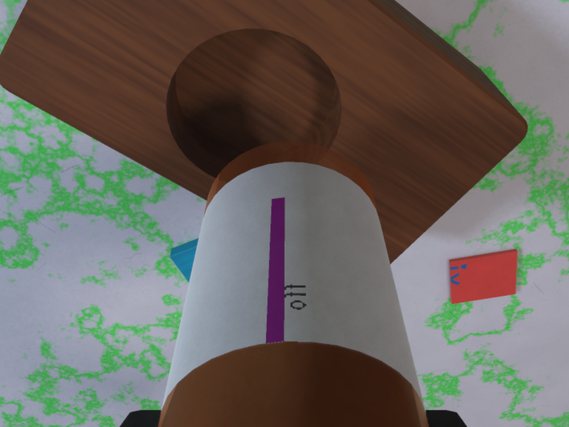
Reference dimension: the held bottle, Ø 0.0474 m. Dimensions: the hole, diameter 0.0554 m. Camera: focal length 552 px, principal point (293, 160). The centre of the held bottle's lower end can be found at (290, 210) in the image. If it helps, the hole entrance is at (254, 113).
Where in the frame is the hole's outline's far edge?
(256, 186)
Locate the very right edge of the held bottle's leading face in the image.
(366, 210)
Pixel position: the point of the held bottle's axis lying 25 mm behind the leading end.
(291, 270)
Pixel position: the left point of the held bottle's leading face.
(214, 210)
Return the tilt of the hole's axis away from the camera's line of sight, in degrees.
26
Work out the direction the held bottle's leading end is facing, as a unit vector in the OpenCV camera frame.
[-0.01, -0.51, 0.86]
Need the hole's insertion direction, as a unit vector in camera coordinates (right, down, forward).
[-0.04, -0.52, 0.85]
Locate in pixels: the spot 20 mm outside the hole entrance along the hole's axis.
(253, 145)
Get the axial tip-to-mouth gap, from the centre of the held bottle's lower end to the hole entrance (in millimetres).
30.7
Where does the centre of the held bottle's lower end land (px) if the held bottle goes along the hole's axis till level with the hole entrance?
(287, 155)
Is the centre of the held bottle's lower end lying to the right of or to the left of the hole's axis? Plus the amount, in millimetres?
10.4 mm right
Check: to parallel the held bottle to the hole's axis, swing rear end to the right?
yes
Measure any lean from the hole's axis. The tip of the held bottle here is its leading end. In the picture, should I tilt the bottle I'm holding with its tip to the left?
Yes
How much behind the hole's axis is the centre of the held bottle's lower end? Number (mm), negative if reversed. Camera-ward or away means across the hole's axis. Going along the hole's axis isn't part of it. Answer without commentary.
15.6
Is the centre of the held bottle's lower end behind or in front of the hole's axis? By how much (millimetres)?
15.6 mm behind
